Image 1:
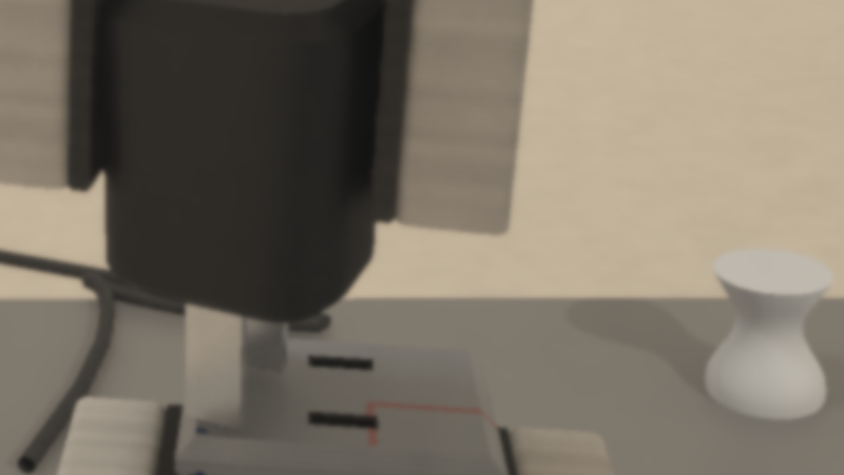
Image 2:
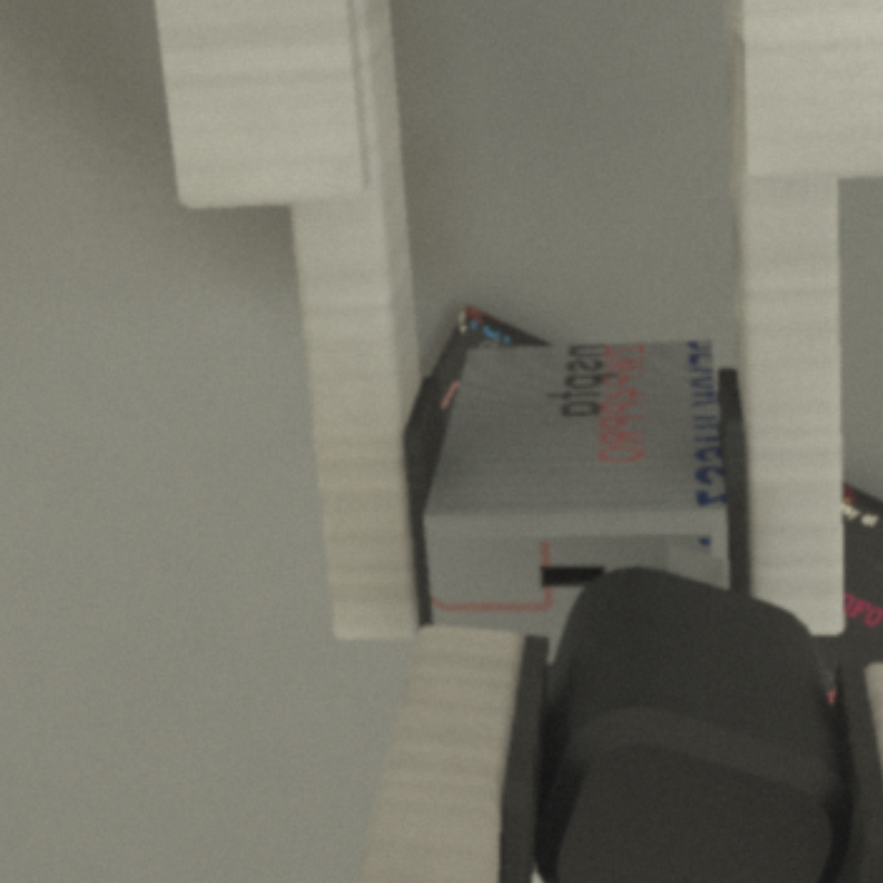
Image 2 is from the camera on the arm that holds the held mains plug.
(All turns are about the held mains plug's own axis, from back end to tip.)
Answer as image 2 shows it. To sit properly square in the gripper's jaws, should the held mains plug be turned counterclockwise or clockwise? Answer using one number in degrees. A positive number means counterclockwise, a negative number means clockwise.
+14
